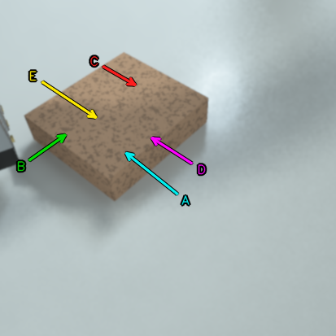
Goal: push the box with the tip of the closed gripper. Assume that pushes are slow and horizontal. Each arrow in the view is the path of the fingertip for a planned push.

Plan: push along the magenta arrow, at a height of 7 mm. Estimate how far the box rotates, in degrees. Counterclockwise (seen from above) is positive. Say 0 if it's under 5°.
0
